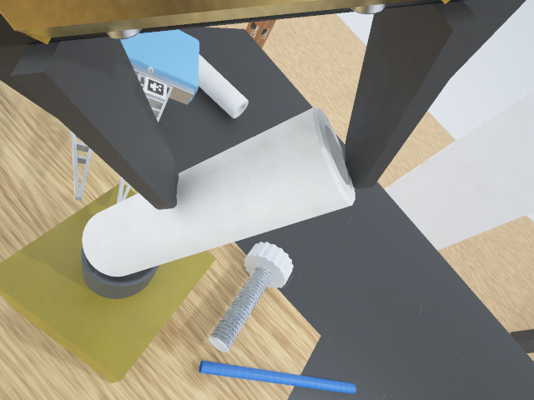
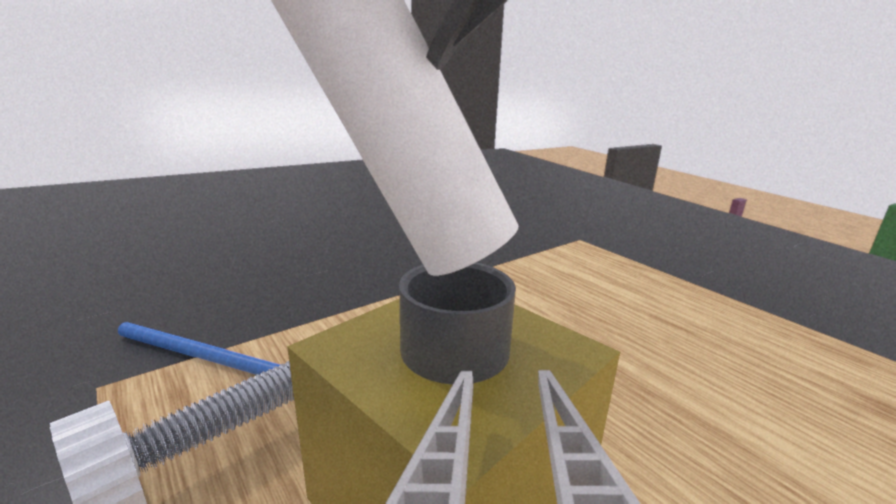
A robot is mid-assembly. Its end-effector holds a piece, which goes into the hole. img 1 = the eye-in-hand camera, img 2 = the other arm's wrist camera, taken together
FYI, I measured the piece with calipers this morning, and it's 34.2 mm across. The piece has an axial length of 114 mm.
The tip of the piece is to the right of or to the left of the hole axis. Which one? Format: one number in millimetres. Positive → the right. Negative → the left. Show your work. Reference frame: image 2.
Tip at [472, 247], hole at [457, 284]
Gap along the axis ≈ 13.4 mm
Pushed straight in, it lands at [470, 282]
Its miss has a component of 12.7 px to the right
Scale that way ≈ 2.87 px/mm
Offset = 12.7 / 2.87 = 4.4 mm
Answer: +4.4

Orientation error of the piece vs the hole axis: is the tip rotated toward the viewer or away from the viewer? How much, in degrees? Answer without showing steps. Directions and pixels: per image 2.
toward, 5 deg

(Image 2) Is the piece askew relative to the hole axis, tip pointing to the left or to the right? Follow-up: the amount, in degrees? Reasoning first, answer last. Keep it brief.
Tip at [472, 247]
50 mm back along its center line: [398, 111]
If it were straight, that would be at [480, 91]
The difference has a component of 82.3 px to the left
At about 3.29 px/mm, that's 82.3 / 3.29 = 25.0 mm
Its top leans asin(25.0 / 50) = 30° that way, so its tip points to the right
Answer: right, 30 deg
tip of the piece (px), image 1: [118, 241]
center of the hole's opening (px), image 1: [125, 249]
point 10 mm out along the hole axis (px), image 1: [127, 242]
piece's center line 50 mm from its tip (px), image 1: [192, 212]
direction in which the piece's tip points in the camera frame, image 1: [-0.85, 0.31, 0.42]
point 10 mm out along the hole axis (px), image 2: [458, 257]
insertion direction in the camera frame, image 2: [-0.03, 0.92, 0.39]
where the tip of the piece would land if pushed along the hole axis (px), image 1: [116, 251]

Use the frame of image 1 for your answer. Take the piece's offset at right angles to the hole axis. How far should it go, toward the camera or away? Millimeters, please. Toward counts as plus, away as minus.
-2.0 mm

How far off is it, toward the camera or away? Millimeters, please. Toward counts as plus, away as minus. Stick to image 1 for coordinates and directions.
+2.0 mm

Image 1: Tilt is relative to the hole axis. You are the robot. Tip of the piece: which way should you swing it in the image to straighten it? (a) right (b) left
a

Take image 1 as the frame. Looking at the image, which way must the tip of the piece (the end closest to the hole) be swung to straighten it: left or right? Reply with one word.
right
